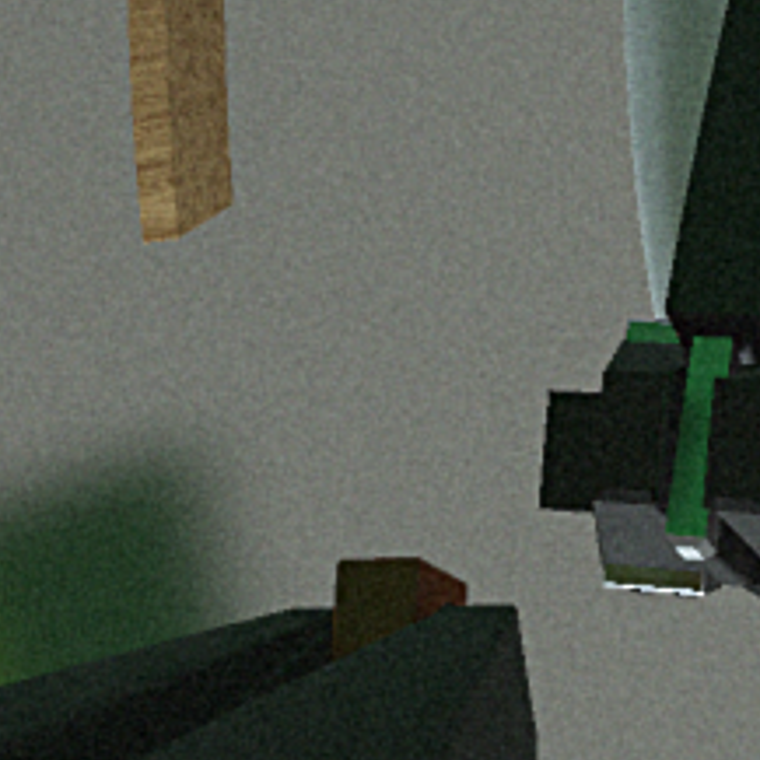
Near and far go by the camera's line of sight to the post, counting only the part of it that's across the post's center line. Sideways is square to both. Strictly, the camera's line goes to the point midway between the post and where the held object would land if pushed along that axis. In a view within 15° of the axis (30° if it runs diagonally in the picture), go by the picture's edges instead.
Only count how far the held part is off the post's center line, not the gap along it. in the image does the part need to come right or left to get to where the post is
right
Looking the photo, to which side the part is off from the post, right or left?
Left
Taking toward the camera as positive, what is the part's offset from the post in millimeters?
10.7 mm
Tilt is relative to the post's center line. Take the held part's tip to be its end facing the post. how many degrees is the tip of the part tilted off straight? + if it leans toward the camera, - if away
-3°
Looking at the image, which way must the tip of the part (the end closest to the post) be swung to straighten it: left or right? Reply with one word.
right
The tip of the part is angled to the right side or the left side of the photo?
It is angled to the left side.
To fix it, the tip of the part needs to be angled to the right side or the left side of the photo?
It needs to be angled to the right side.
